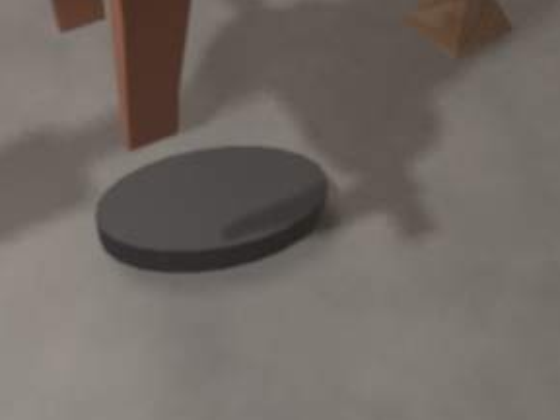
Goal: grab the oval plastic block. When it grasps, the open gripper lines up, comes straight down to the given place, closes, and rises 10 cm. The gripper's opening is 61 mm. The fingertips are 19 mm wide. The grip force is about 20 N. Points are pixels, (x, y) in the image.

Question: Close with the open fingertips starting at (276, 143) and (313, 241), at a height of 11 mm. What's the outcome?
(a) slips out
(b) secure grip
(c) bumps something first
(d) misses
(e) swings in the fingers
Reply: b
